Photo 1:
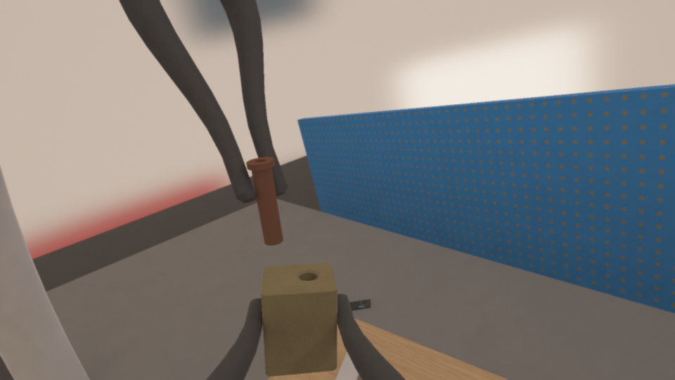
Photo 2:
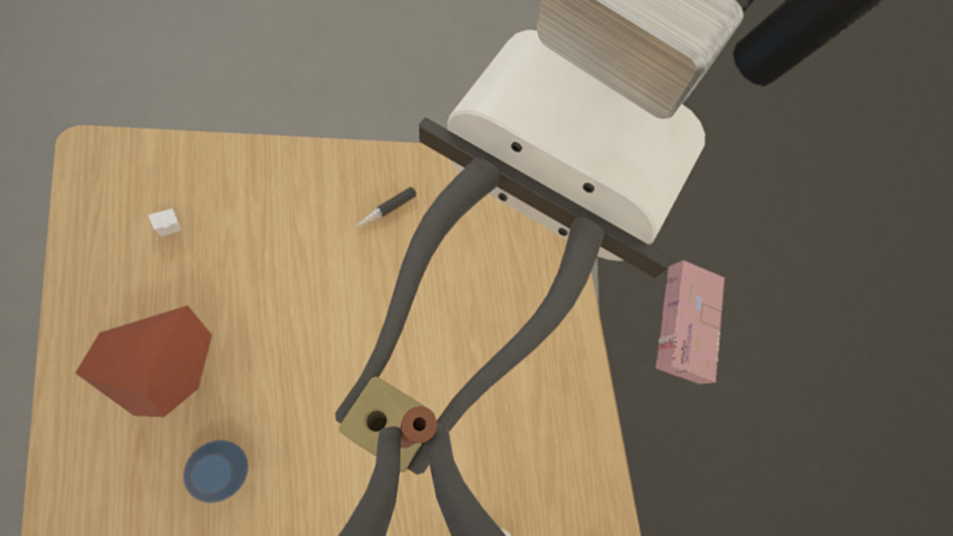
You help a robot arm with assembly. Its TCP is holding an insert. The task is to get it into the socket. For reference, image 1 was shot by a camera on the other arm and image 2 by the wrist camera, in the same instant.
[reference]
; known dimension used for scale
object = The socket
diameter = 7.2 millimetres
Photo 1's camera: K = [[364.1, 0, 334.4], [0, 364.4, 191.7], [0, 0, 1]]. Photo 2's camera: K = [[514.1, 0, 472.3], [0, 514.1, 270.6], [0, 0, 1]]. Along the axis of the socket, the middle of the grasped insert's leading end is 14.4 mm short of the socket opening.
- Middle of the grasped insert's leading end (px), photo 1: (273, 240)
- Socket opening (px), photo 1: (308, 275)
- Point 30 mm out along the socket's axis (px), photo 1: (306, 199)
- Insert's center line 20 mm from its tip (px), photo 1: (265, 190)
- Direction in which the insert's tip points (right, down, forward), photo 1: [0.09, 0.93, 0.35]
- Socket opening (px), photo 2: (376, 420)
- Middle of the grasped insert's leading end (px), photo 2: (405, 436)
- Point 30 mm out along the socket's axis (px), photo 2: (369, 408)
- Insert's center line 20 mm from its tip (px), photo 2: (414, 429)
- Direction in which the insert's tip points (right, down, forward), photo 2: [-0.24, 0.40, 0.89]
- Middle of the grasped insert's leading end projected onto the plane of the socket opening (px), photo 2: (406, 440)
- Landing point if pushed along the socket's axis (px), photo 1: (275, 276)
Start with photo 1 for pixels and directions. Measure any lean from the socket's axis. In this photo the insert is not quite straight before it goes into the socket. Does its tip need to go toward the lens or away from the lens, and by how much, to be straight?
Toward the lens, 5°
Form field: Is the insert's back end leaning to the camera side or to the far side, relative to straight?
The back end leans 5° to the camera side.
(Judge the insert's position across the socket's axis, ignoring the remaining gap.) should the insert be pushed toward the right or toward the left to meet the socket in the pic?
toward the right
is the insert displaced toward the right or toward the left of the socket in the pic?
toward the left
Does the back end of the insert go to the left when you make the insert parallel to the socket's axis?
No
